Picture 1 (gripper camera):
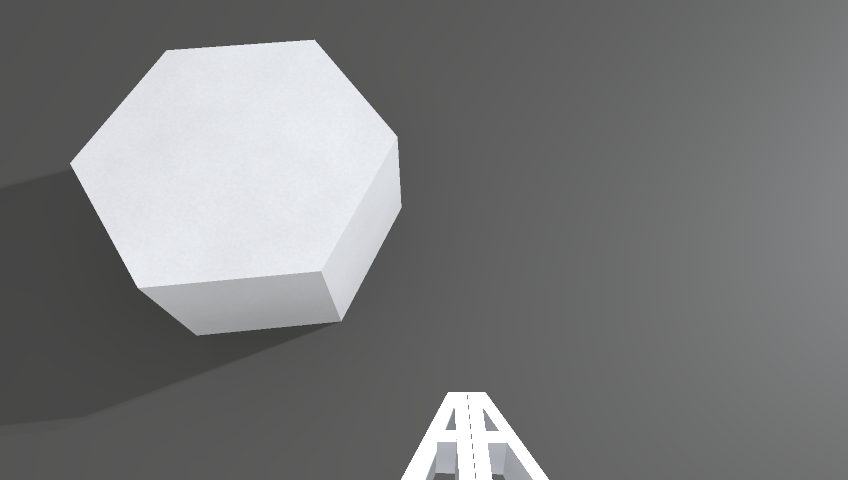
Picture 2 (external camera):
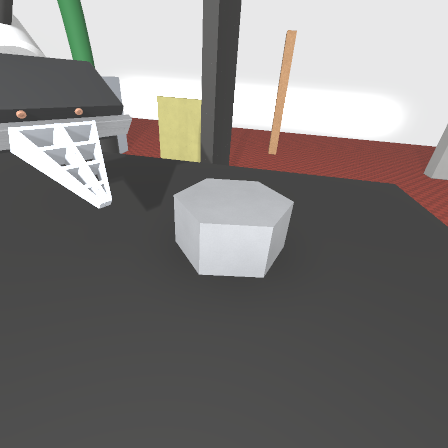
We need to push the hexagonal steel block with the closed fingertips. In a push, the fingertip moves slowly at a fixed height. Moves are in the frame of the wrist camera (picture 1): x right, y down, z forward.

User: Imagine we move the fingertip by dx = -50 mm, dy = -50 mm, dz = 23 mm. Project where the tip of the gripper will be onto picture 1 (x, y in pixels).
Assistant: (268, 187)

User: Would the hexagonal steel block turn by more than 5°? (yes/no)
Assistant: no
